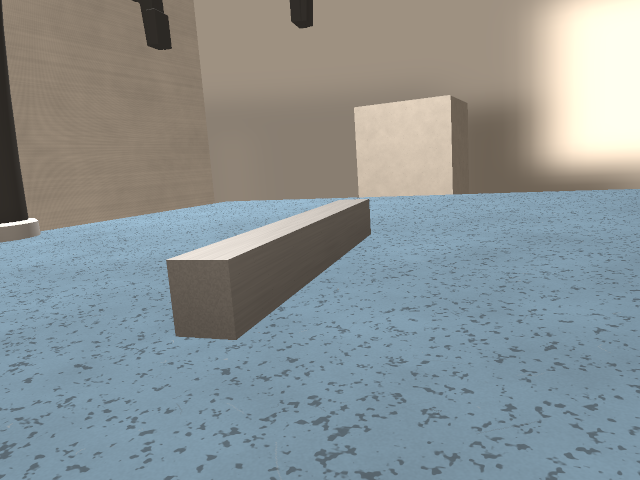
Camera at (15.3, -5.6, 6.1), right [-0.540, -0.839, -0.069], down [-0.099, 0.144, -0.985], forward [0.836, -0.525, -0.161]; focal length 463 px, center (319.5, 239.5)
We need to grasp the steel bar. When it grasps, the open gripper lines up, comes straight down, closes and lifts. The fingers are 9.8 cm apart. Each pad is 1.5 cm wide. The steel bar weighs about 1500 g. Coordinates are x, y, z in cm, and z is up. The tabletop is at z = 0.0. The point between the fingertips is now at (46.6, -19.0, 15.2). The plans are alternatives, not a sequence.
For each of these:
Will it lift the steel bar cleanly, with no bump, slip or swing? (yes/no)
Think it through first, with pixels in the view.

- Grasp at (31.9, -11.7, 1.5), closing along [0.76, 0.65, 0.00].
Open fingertips: (121, 292) and (351, 296)
Their height above the table: 1.5 cm
Way in: clear.
The fingers overlap it by 1.6 cm from their tips.
Width at the pads: 2.5 cm
Once gripped, the pads press on it head-on.
Weight: about 1500 g
Center of mass: (308, 242), 11.1 cm horizontally from the middle of where it's gripped
That's more twist than the pads can resist.
Answer: no

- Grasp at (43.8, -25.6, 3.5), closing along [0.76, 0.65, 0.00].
Open fingertips: (280, 201) and (406, 196)
Their height above the table: 3.5 cm
Way in: clear.
Between the pads: nothing. They close 0.4 cm short of it.
Answer: no

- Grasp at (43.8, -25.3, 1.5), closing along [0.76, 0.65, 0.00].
Open fingertips: (278, 226) and (404, 223)
Their height above the table: 1.5 cm
Way in: clear.
The fingers overlap it by 1.5 cm from their tips.
Width at the pads: 2.6 cm
Once gripped, the pads press on it head-on.
Weight: about 1500 g
Center of mass: (308, 242), 7.0 cm horizontally from the middle of where it's gripped
That's more twist than the pads can resist.
Answer: no
